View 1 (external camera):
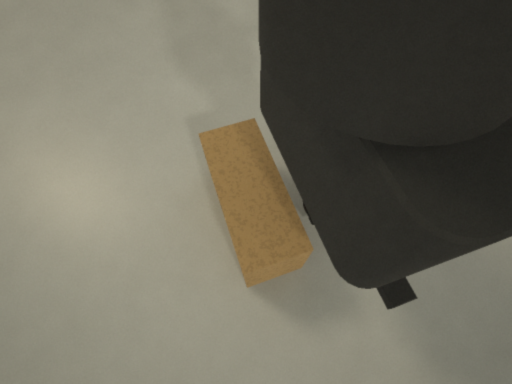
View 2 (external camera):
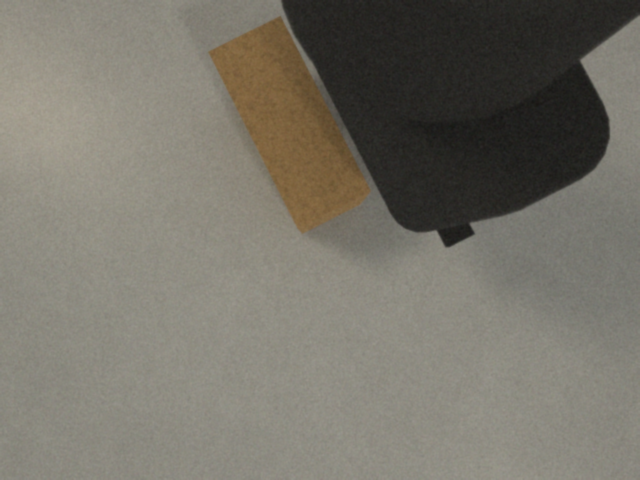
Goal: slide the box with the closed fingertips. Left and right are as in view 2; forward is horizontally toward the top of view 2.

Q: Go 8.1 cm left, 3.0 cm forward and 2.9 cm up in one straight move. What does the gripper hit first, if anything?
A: The box
